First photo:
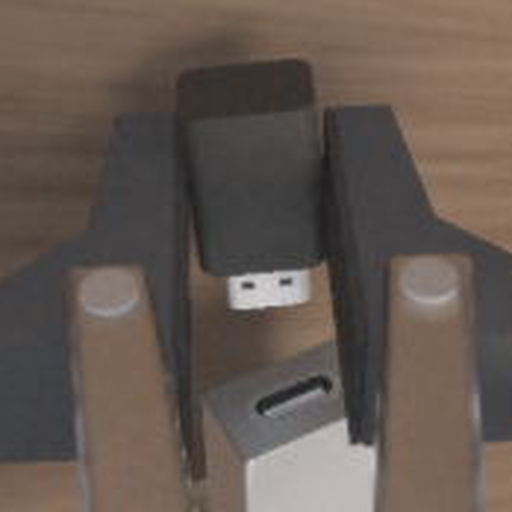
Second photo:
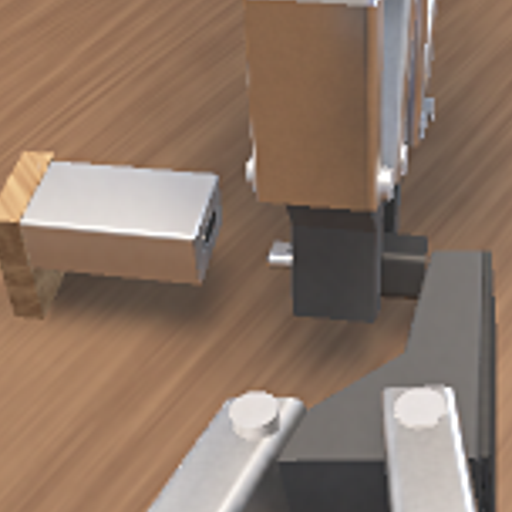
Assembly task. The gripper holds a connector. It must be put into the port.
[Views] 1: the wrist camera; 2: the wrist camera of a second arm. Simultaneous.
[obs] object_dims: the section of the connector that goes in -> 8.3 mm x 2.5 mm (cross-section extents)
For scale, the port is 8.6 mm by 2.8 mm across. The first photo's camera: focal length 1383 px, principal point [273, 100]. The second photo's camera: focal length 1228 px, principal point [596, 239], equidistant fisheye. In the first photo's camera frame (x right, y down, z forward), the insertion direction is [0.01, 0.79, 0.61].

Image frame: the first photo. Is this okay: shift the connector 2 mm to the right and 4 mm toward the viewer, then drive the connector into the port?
No. Swing the connector's rear end 4° to the right, pivoting on its tip. Twist it 25° anticlockwise, as seen from its rear end. Then make that move, and slide it straight in.
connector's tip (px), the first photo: [269, 299]
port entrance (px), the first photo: [294, 396]
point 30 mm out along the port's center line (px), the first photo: [293, 170]
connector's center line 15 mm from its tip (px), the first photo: [255, 182]
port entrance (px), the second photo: [209, 229]
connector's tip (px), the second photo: [271, 253]
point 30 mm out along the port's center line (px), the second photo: [389, 245]
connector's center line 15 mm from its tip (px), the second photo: [360, 262]
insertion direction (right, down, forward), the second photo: [-0.99, -0.09, -0.07]
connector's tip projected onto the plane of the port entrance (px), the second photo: [212, 248]
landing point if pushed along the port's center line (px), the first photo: [270, 367]
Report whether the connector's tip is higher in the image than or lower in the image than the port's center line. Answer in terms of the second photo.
lower
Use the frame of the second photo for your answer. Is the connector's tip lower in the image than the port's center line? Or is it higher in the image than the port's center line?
lower
